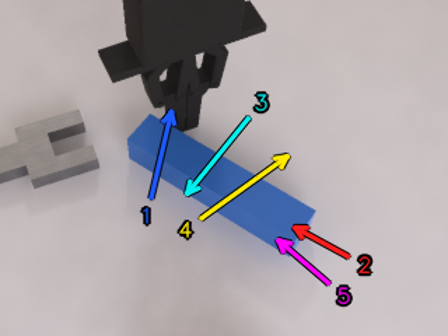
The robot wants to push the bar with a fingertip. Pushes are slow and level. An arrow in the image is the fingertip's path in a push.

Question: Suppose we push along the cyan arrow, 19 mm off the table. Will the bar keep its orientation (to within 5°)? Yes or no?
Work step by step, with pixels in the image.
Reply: The push goes from (248, 118) to (187, 193).
In the image, it goes mostly down.
The center of mass is at (217, 183). Projected to the push's height, it's at (218, 178).
The push's line passes left of the center of mass.
Pushing down, left of the center of mass, turns it counterclockwise.
Answer: No
